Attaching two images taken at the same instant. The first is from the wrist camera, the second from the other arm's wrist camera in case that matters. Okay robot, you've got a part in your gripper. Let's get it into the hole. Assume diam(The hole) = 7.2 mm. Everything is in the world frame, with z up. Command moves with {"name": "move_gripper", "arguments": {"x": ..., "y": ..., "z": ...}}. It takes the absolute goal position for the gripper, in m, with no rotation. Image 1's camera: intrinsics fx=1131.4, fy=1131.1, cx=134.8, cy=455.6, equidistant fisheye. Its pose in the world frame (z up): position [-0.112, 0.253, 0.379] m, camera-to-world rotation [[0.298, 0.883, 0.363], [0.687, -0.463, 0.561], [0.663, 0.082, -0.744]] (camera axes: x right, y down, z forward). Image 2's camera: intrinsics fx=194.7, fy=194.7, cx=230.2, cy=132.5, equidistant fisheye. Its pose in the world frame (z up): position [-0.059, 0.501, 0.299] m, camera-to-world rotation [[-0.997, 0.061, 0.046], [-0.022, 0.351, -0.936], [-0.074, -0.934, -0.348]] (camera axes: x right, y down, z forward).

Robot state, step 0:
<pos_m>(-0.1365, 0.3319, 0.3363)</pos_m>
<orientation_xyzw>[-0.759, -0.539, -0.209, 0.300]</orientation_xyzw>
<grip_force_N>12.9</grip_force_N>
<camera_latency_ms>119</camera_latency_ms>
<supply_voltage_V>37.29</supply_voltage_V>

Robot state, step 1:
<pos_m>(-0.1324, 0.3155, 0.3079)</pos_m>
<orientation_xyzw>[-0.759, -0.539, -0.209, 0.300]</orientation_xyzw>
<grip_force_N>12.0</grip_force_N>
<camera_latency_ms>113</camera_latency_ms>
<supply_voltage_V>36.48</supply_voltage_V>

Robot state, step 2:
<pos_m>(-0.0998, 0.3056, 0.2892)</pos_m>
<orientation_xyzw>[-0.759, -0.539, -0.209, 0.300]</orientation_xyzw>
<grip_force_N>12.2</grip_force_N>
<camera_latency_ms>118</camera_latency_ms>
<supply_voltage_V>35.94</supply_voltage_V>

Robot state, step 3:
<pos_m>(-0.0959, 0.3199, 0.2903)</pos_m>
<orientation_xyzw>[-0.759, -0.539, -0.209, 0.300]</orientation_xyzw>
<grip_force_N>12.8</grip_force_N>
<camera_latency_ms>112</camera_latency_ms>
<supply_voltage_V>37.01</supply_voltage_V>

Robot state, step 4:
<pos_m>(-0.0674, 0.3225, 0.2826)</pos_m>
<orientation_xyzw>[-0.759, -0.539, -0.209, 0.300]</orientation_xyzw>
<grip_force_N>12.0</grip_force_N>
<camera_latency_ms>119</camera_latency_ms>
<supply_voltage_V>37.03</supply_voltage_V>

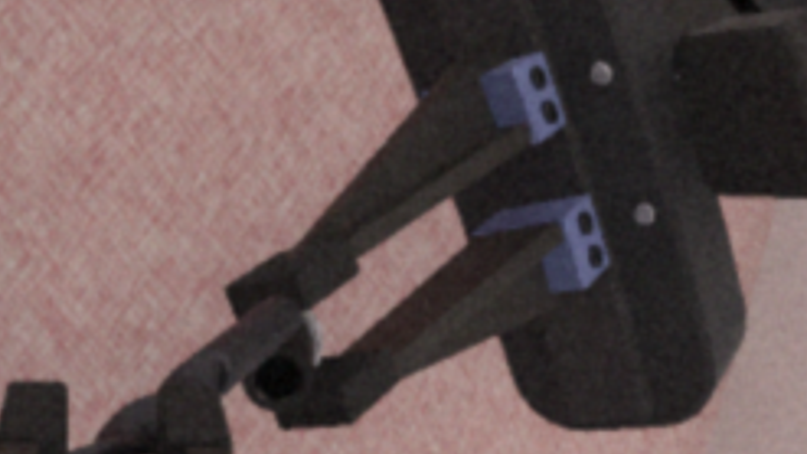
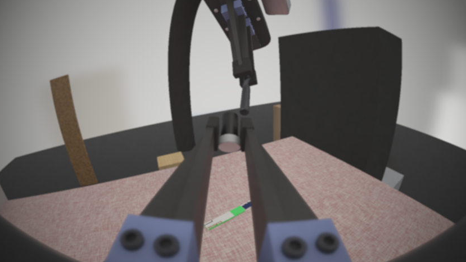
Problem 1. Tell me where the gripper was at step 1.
(-0.1324, 0.3155, 0.3079)

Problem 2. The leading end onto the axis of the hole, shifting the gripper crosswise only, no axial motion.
{"name": "move_gripper", "arguments": {"x": -0.0574, "y": 0.3201, "z": 0.2802}}

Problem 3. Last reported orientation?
[-0.759, -0.539, -0.209, 0.300]
